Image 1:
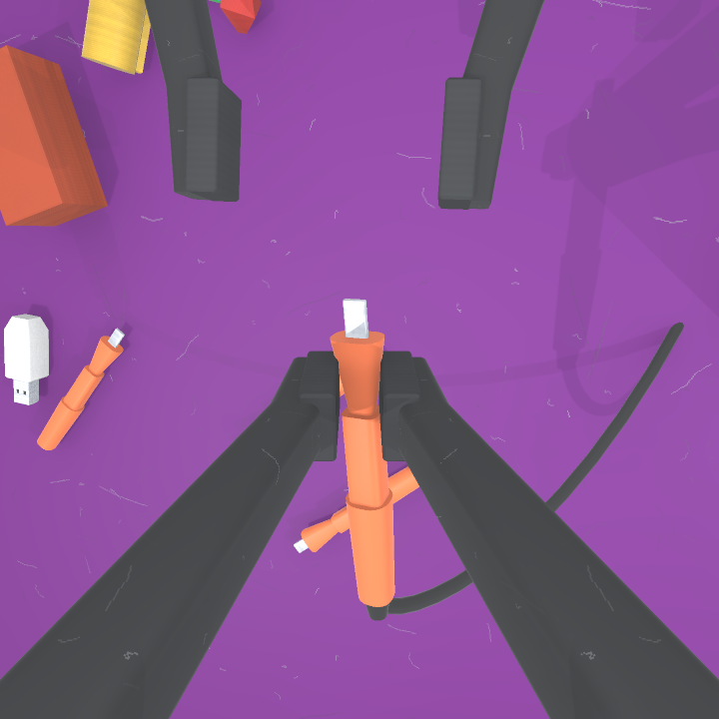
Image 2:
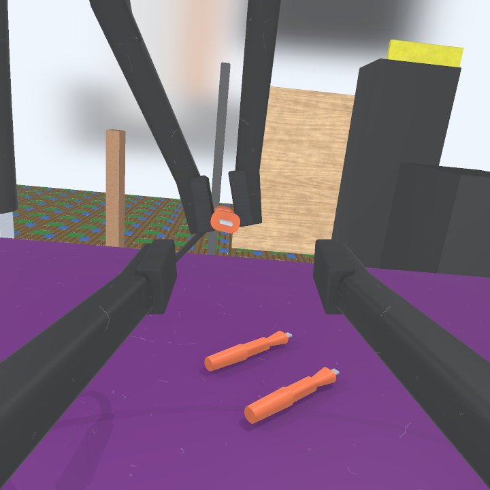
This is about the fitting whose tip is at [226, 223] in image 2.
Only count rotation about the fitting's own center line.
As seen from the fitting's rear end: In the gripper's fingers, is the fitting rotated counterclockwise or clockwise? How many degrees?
Counterclockwise, 23 degrees
